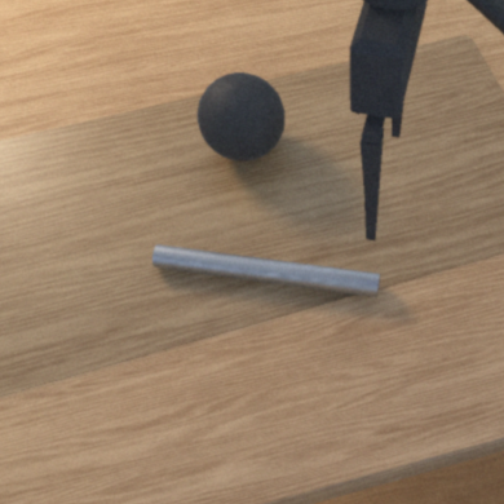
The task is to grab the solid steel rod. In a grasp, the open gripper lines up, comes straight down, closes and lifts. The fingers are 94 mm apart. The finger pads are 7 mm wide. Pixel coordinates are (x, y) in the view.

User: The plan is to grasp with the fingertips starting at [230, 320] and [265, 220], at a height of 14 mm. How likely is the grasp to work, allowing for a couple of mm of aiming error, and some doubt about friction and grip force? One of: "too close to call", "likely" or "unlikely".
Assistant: too close to call
